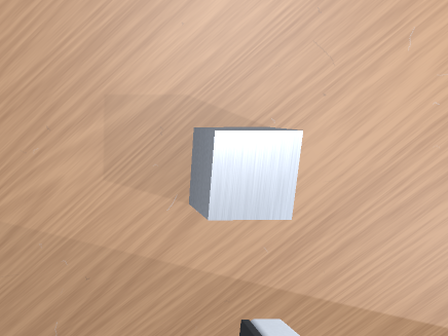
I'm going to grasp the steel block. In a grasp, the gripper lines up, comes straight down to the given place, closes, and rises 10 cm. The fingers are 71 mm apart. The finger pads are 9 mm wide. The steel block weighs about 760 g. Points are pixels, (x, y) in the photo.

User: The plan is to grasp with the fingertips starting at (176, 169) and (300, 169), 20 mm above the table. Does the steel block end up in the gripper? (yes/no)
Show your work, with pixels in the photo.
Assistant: Way in: clear.
The fingers overlap it by 28 mm from their tips.
Width at the pads: 44 mm
Once gripped, the pads press on it head-on.
Weight: about 760 g
Center of mass: (240, 171), 1 mm horizontally from the middle of where it's gripped
The pads can hold that.
Answer: yes
